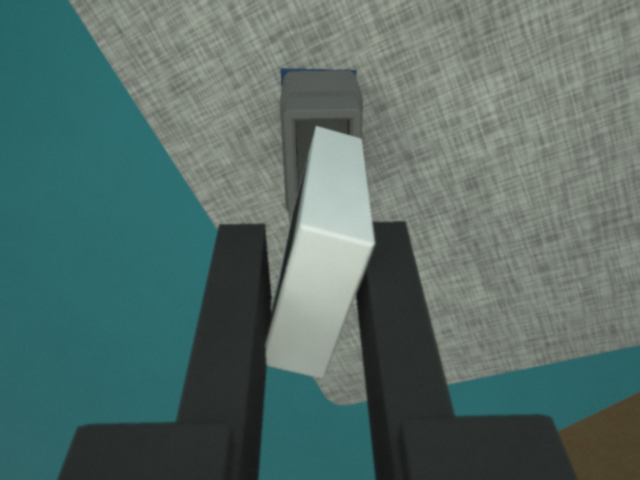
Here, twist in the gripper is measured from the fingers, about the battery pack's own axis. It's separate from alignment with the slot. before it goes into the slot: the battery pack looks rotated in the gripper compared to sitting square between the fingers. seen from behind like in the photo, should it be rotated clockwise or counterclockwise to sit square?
counterclockwise
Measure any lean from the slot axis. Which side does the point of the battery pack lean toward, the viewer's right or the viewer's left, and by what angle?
The viewer's right, 3.0°
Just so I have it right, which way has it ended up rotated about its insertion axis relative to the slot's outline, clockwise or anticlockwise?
Clockwise
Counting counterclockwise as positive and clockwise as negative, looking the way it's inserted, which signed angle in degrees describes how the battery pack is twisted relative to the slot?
-16.1°
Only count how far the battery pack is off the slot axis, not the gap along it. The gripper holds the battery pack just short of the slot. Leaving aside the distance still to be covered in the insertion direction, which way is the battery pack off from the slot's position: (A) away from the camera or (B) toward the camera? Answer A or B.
B
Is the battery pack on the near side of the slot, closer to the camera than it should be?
Yes
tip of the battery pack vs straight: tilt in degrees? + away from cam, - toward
+4.2°
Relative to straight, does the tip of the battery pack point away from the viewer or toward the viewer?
away
